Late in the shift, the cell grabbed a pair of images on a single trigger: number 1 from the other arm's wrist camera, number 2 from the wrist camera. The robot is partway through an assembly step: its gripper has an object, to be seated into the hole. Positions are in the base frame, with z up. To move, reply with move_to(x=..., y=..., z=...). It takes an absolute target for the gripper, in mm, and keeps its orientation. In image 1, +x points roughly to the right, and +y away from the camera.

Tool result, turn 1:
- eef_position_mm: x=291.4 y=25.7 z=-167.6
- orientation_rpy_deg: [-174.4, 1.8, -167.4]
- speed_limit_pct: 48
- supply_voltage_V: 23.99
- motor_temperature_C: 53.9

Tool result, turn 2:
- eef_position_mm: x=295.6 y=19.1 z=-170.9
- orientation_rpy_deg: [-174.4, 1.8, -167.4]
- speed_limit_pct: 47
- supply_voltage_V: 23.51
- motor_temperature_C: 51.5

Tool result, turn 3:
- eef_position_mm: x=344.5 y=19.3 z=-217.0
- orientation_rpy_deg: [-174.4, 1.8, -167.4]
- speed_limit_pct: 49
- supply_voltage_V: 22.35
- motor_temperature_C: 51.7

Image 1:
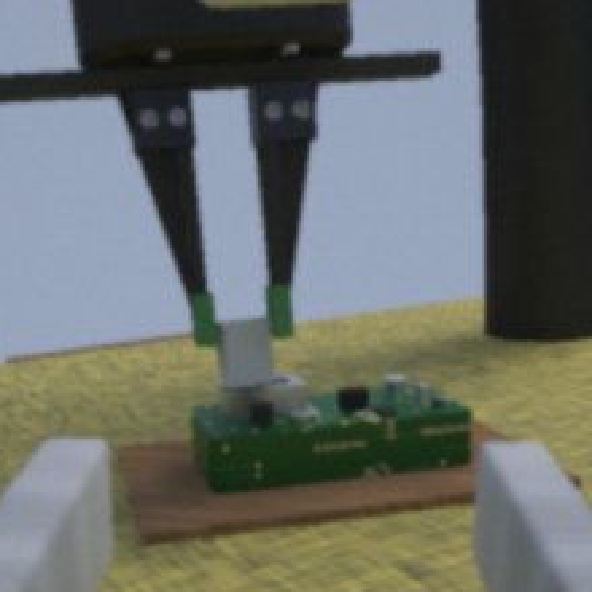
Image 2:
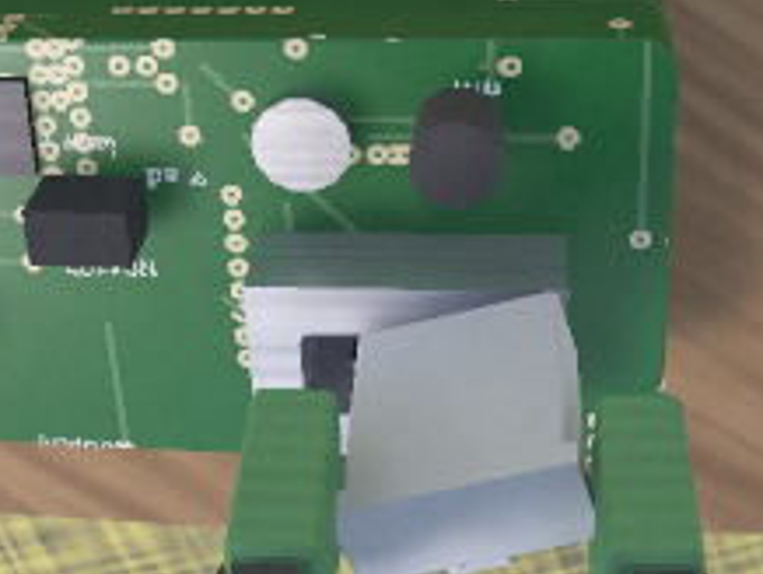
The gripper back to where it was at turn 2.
move_to(x=295.6, y=19.1, z=-170.9)
